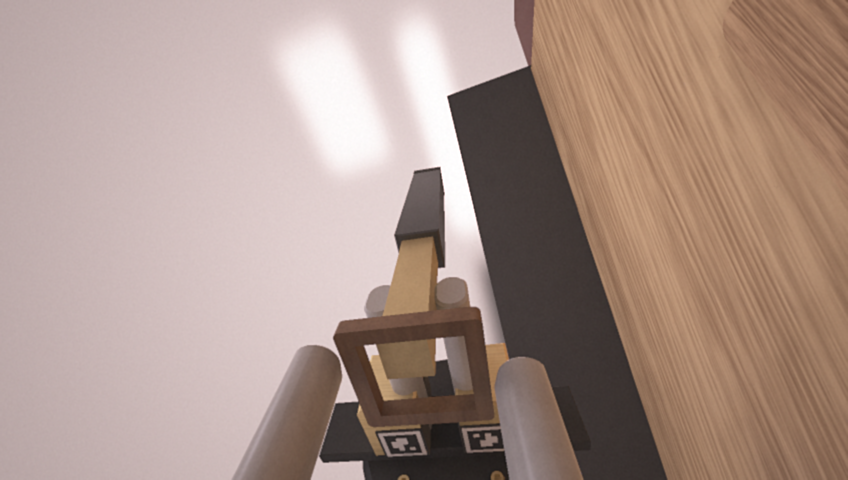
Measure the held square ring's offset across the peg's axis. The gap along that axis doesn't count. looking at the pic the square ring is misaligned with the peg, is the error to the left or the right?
to the right
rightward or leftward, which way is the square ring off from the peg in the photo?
rightward
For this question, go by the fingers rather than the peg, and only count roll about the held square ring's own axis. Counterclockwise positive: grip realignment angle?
-12°
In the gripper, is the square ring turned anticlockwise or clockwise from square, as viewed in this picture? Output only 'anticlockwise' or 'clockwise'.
anticlockwise
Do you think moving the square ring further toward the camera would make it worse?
No
